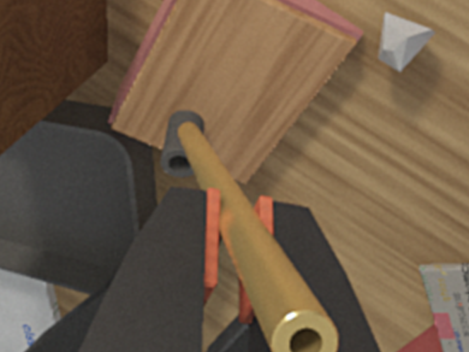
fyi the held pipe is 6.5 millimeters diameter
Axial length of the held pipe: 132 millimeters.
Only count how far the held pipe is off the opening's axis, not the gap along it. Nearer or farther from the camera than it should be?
nearer
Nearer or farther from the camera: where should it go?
farther
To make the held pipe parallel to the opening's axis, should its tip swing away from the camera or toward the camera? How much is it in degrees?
33° toward
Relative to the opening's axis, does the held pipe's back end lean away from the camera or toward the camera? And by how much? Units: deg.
33° toward
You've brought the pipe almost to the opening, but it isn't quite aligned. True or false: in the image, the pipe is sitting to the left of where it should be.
False
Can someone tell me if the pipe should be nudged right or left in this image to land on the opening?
It should be nudged left.
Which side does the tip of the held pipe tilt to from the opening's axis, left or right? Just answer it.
left
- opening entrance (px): x=179, y=164
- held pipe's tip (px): x=188, y=132
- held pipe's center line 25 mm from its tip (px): x=196, y=147
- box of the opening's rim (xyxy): [168, 155, 191, 172]
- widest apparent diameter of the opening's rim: 23 px
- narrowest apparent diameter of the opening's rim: 17 px
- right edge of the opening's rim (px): x=191, y=166
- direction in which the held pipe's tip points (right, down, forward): [-0.07, -0.12, 0.99]
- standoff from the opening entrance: 2.0 mm
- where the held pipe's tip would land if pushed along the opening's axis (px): x=189, y=128
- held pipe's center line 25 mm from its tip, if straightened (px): x=178, y=192
